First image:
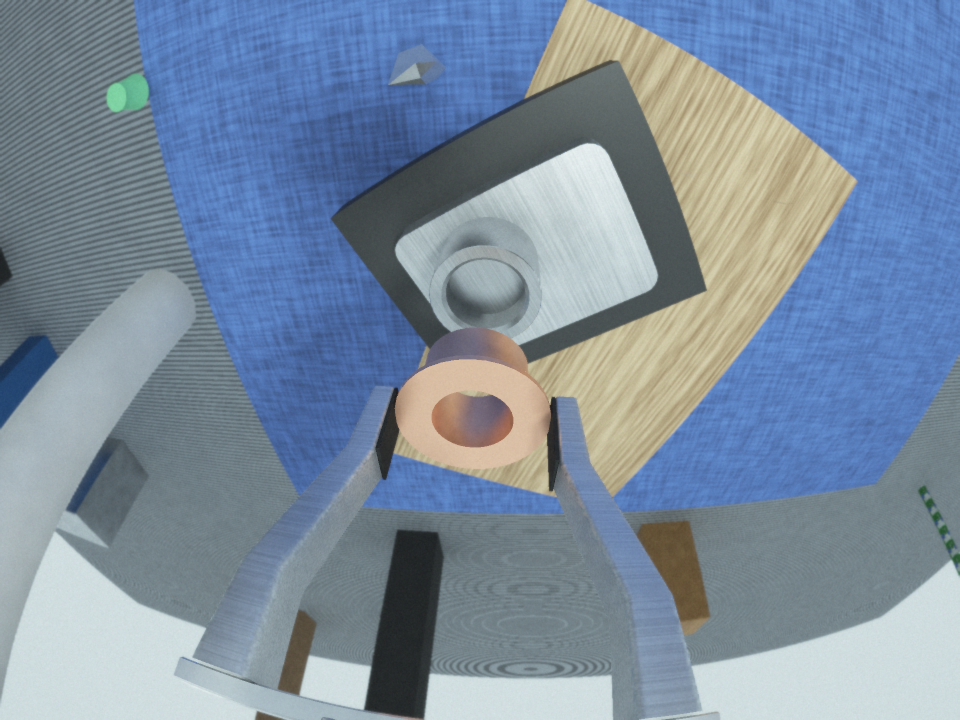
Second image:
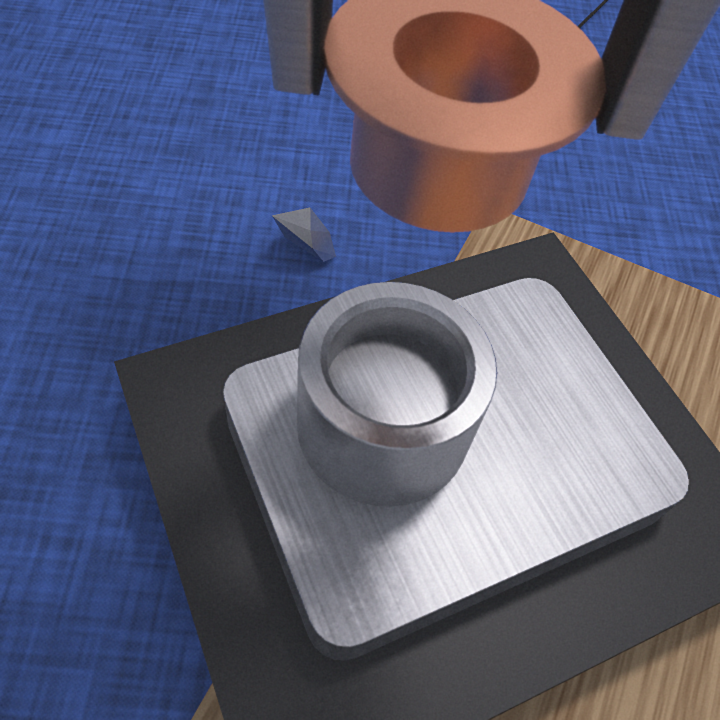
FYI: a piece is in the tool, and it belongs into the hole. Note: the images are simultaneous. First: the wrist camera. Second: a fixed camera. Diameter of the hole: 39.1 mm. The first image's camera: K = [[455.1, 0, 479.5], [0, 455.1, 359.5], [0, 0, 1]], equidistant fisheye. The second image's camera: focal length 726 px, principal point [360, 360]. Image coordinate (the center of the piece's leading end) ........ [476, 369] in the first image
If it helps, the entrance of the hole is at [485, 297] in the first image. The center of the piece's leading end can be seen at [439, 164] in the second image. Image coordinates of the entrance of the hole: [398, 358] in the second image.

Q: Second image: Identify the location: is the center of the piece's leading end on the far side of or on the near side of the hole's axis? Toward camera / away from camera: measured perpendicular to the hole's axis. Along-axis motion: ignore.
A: Far side

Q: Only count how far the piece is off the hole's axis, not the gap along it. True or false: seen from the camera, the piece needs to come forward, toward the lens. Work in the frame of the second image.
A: True
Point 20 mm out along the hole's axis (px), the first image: [482, 320]
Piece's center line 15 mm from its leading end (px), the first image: [474, 398]
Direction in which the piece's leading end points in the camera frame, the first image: [0.05, -0.62, 0.78]
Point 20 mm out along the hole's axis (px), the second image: [408, 315]
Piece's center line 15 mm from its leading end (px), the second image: [454, 104]
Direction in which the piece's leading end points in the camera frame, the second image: [-0.09, 0.54, 0.84]
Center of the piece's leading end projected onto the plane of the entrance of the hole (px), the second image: [400, 339]
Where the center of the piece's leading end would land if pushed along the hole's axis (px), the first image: [485, 285]
